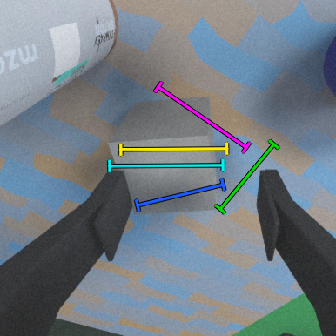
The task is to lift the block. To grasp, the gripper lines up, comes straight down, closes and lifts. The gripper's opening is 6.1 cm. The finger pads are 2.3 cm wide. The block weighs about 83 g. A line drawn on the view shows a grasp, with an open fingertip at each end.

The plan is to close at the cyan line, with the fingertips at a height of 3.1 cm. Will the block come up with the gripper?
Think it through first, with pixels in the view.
Open fingertips: [109, 166] and [222, 165]
Way in: clear.
The fingers overlap it by 1.1 cm from their tips.
Width at the pads: 4.5 cm
Once gripped, the pads press on it head-on.
Weight: about 83 g
Center of mass: [173, 152], 0.1 cm horizontally from the middle of where it's gripped
The pads can hold that.
Answer: Yes
